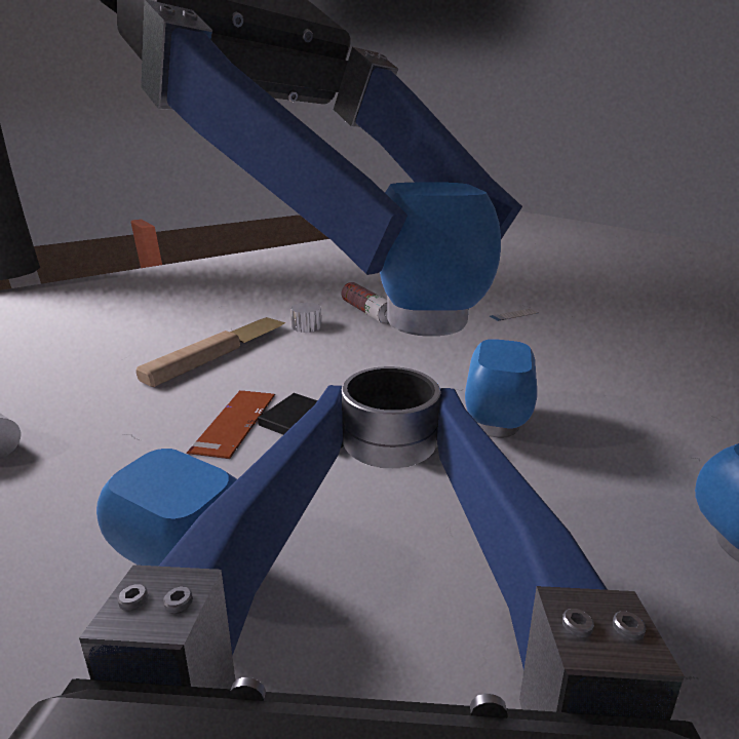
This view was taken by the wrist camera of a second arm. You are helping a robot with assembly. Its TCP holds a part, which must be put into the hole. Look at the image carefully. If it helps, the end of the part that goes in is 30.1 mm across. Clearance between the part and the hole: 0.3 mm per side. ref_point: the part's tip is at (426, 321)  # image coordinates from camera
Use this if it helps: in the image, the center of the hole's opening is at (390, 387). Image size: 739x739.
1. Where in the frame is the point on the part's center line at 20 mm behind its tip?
(429, 269)
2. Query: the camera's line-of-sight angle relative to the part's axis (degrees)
70
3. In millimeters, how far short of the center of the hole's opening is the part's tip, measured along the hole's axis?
21.1 mm
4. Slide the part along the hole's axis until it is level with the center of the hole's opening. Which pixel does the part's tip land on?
(423, 372)
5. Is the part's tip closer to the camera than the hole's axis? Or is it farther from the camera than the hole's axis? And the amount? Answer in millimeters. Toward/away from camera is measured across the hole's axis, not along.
14.2 mm farther
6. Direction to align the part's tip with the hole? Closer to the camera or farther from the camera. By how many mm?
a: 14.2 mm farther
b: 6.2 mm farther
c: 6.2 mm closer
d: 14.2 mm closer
d
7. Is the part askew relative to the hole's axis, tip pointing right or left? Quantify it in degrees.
0 degrees
